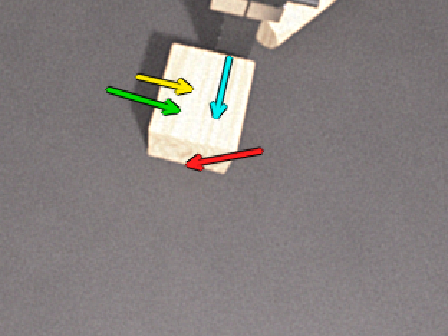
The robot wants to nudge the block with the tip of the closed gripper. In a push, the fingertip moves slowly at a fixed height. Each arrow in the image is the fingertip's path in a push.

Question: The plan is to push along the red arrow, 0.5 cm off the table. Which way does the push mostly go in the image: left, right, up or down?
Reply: left

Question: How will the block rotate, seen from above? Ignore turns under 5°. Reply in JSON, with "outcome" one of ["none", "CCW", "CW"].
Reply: {"outcome": "CW"}
